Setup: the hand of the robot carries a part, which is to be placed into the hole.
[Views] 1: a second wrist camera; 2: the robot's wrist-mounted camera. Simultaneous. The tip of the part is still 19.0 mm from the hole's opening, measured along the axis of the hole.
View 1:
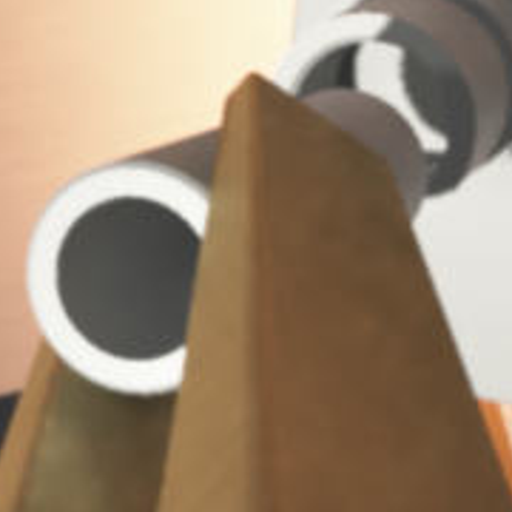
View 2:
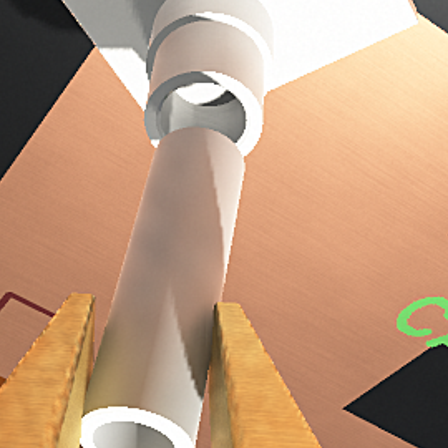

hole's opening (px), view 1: [368, 122]
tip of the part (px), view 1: [344, 173]
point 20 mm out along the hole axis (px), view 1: [324, 155]
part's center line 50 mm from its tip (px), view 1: [209, 240]
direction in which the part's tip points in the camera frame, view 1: [0.27, -0.14, 0.95]
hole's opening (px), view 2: [202, 121]
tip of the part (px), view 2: [198, 163]
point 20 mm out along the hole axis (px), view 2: [196, 177]
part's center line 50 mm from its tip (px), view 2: [156, 348]
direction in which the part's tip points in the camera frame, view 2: [0.19, -0.72, 0.66]
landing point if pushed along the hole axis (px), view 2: [204, 111]
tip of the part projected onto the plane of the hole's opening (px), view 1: [384, 141]
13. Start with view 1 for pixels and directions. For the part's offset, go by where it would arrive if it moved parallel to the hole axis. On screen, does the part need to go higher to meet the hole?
Yes
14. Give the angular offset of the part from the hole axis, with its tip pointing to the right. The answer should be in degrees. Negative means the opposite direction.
-1
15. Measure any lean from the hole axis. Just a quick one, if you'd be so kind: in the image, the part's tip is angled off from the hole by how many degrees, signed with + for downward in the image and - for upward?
+5°
